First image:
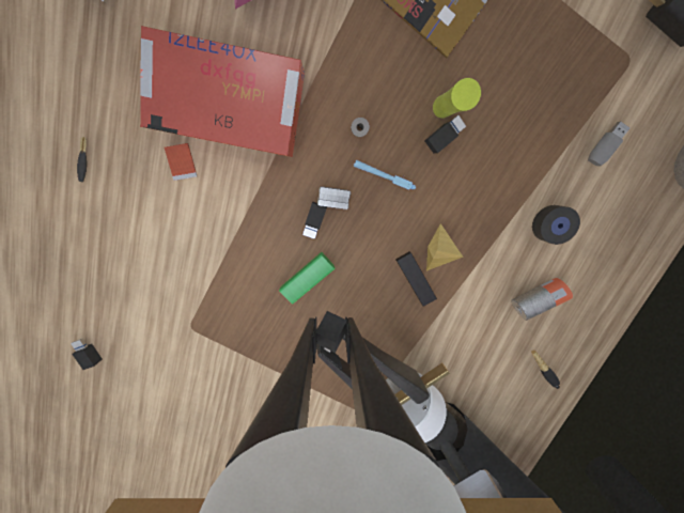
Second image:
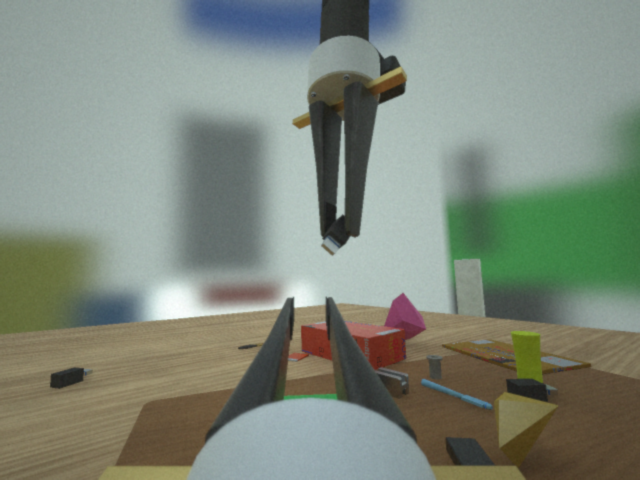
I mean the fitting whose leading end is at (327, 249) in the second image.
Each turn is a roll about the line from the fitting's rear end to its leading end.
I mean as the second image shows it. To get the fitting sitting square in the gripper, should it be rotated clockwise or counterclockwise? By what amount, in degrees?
Clockwise, 27 degrees
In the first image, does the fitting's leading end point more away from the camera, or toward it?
Away
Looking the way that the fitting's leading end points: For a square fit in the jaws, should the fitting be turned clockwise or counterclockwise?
Counterclockwise
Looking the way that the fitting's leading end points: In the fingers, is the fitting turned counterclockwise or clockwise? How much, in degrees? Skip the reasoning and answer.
Clockwise, 27 degrees
